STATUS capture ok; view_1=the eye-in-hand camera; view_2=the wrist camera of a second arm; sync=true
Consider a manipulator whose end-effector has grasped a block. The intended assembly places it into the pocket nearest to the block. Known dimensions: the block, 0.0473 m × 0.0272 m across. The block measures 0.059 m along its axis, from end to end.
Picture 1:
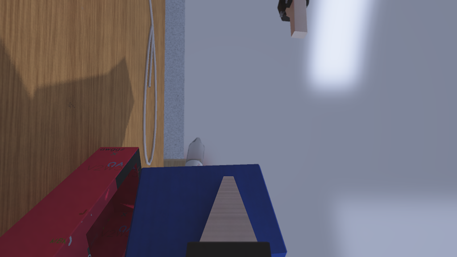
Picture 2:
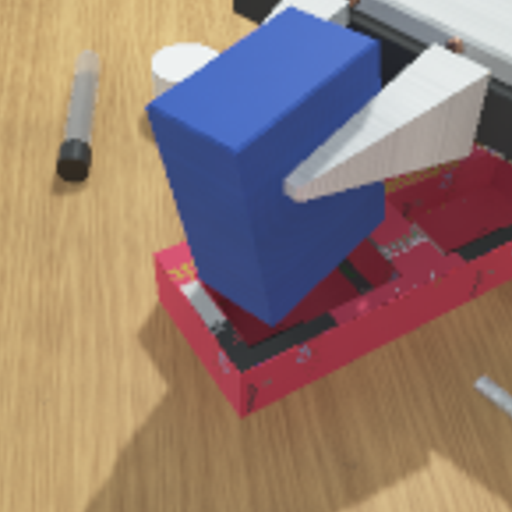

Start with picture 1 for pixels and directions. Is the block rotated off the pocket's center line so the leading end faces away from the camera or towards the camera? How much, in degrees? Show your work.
If it were straight, the block would be seen about 72° from end-on
It's seen about 80° from end-on
Its back end leans 80 - 72 = 8° away from the camera, so its leading end points towards the camera
Final answer: towards, 8 degrees

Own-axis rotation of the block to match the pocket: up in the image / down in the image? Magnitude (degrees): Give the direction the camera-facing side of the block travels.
up, 16 degrees

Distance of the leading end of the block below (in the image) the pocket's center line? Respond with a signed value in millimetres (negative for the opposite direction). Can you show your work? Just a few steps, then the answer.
Leading end at (137, 228), pocket at (121, 220)
Gap along the axis ≈ 6.3 mm
Pushed straight in, it lands at (122, 228)
Its miss has a component of 7.8 px down in the image
Scale that way ≈ 2.46 px/mm
Offset = 7.8 / 2.46 = 3.2 mm
Final answer: 3.2

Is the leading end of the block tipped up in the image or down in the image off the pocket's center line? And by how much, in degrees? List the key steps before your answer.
Leading end at (137, 228)
50 mm back along its center line: (248, 220)
If it were straight, that would be at (251, 228)
The difference has a component of 7.3 px up in the image
At about 2.35 px/mm, that's 7.3 / 2.35 = 3.1 mm
Its back end leans asin(3.1 / 50) = 4° that way, so its leading end points down in the image
Final answer: down, 4 degrees

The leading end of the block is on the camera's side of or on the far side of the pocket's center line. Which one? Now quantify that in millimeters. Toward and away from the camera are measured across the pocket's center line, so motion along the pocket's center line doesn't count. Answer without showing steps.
far side, 2.4 mm

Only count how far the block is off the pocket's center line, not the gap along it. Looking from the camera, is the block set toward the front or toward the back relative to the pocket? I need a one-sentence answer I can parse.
It is set toward the back.
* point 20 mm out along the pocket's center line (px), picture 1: (167, 220)
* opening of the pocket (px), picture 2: (300, 275)
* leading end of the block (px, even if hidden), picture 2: (294, 250)
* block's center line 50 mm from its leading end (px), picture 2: (270, 102)
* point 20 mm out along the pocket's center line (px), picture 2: (303, 222)
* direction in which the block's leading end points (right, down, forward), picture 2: [0.05, 0.64, 0.77]
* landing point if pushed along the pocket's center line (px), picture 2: (293, 266)

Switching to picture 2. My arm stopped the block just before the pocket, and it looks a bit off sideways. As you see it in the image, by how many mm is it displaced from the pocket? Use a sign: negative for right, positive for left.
+2.1 mm
